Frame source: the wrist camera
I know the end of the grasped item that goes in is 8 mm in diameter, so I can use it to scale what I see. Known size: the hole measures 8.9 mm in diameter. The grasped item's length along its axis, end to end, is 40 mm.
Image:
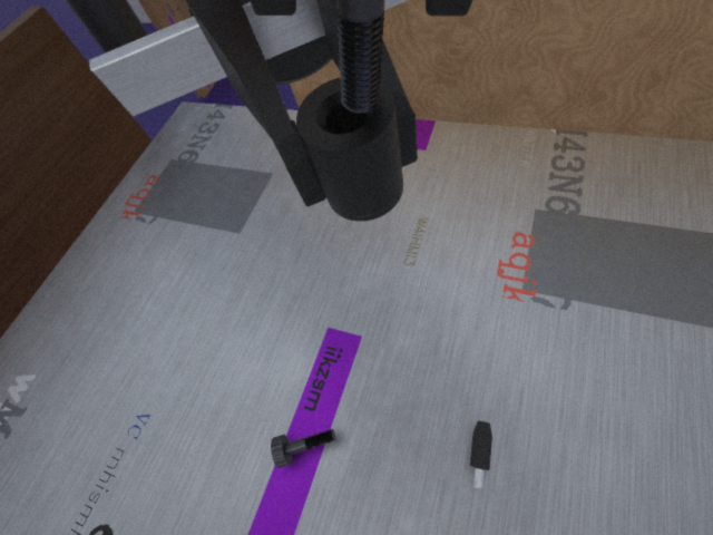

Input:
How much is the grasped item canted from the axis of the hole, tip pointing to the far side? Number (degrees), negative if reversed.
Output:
+4

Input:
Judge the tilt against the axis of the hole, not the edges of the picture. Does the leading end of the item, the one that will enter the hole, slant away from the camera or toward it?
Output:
away

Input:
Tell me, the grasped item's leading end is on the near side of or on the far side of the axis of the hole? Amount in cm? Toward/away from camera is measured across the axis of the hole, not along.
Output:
Far side, 0.11 cm

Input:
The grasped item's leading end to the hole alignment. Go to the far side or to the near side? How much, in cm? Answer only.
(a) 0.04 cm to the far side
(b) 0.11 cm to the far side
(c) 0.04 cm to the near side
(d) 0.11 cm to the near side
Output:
d

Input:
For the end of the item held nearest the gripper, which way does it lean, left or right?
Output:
right

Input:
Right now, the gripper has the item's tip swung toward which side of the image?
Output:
Left

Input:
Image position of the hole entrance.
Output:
(344,111)

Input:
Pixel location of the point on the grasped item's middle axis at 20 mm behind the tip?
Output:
(360,1)

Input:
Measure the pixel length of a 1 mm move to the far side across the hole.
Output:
3.4

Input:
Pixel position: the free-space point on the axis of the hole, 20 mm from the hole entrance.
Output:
(319,15)

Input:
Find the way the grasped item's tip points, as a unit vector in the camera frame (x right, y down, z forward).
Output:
[0.00, 0.39, 0.92]

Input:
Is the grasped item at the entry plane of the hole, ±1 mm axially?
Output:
Yes

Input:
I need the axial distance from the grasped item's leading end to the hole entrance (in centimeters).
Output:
0.08 cm

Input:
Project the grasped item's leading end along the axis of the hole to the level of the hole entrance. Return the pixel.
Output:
(360,103)
